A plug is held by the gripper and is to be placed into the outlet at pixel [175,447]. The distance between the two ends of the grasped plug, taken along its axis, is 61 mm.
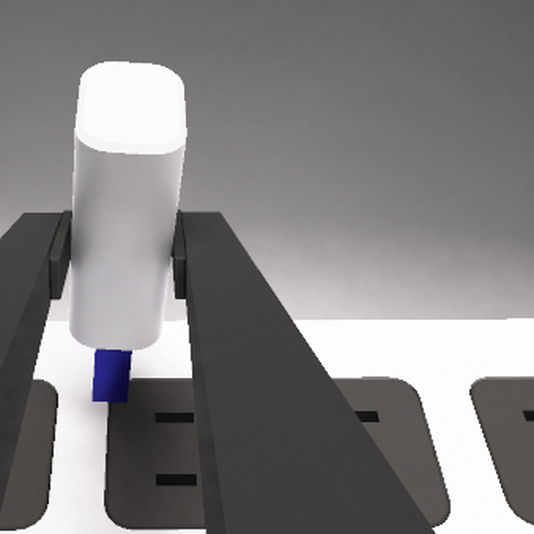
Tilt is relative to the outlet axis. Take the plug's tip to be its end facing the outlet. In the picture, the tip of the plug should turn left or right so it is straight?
right
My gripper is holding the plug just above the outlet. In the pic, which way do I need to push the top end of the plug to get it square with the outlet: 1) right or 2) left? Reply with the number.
2
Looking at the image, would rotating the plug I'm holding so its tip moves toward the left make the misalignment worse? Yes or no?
Yes
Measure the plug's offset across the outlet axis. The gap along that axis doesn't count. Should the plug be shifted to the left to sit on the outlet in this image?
No
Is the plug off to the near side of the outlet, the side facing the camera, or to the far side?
far
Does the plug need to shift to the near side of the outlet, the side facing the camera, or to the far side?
near
